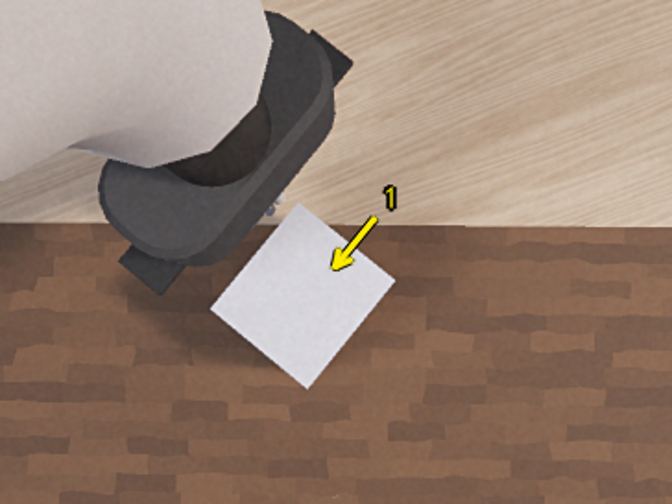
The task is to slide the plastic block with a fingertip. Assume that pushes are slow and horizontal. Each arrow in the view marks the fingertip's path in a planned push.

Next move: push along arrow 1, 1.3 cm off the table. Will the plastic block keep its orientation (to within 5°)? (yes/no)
yes
